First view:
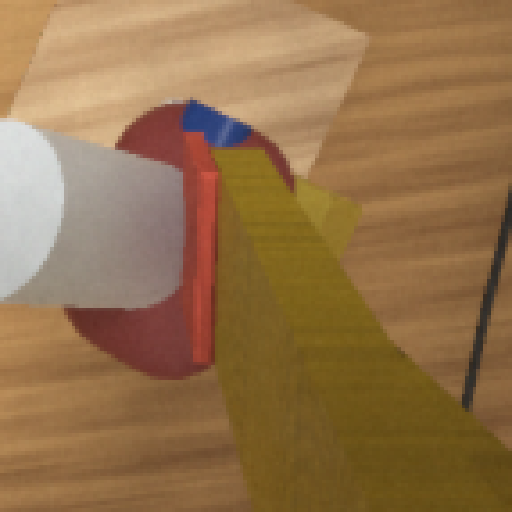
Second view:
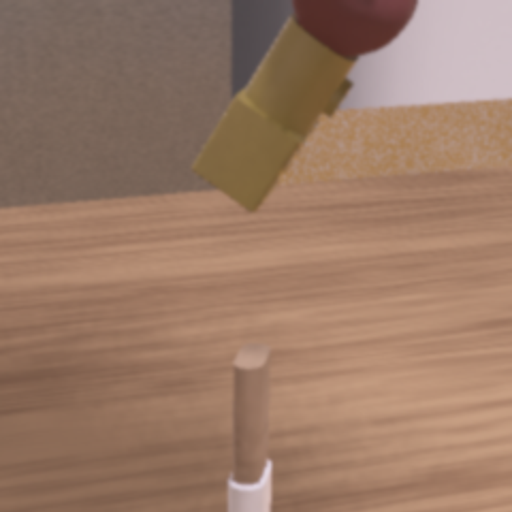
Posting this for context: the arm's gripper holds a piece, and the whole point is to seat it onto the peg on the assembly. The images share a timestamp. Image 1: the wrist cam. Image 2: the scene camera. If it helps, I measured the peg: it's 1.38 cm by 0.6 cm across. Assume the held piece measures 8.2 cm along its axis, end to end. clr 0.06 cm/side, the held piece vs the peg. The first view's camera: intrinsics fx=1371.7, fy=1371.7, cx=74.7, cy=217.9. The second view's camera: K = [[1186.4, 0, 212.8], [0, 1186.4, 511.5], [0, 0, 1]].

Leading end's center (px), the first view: (284, 257)
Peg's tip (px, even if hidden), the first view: (227, 178)
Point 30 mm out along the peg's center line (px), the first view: (262, 204)
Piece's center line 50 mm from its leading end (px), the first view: (139, 234)
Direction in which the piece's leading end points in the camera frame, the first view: [0.44, 0.07, 0.89]
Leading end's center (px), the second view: (234, 178)
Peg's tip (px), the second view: (252, 355)
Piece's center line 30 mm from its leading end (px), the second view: (323, 40)
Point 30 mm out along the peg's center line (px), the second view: (255, 207)
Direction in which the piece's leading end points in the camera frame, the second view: [-0.52, 0.68, 0.51]
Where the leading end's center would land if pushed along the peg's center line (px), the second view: (233, 343)
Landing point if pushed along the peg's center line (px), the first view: (242, 220)

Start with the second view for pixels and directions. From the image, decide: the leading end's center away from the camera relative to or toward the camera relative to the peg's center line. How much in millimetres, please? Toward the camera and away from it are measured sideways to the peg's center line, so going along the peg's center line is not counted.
Away, 6.3 mm

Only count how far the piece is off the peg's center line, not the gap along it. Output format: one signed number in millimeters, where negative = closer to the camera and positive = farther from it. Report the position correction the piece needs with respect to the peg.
-6.3

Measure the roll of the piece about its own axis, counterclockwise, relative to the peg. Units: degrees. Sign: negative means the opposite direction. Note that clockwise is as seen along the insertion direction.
-1.1

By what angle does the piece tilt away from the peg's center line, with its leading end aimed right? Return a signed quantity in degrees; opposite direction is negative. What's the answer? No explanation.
-31.4

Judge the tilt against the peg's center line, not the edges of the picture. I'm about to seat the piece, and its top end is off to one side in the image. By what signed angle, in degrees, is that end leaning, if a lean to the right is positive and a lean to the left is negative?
31.4°

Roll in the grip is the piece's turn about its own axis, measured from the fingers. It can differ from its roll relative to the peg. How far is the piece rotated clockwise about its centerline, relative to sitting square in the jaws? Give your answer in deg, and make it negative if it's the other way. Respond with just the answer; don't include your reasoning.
27.6

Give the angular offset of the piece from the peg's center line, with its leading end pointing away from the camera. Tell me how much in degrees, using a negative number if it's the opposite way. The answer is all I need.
6.6

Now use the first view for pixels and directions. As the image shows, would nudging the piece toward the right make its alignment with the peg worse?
Yes

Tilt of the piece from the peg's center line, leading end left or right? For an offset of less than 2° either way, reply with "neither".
Right

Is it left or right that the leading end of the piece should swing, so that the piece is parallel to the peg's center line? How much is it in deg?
Left, 29.2°
